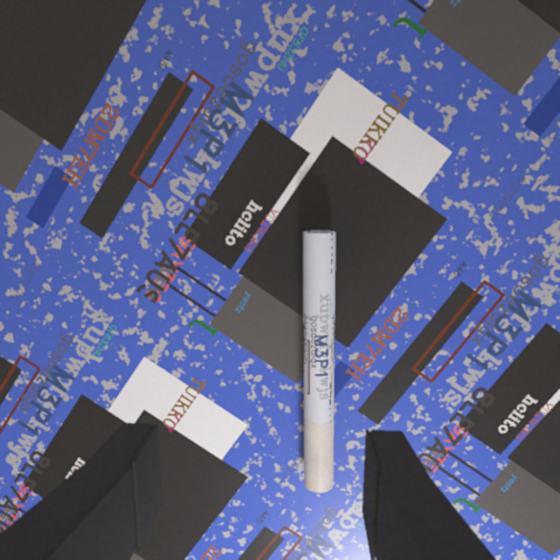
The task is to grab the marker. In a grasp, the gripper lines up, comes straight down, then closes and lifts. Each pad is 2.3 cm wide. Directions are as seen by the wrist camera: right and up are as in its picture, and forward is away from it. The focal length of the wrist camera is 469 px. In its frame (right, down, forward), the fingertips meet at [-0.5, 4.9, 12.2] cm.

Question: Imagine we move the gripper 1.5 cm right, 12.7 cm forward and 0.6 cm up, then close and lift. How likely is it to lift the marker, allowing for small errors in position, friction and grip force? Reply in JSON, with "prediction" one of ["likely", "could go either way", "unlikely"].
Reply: {"prediction": "likely"}
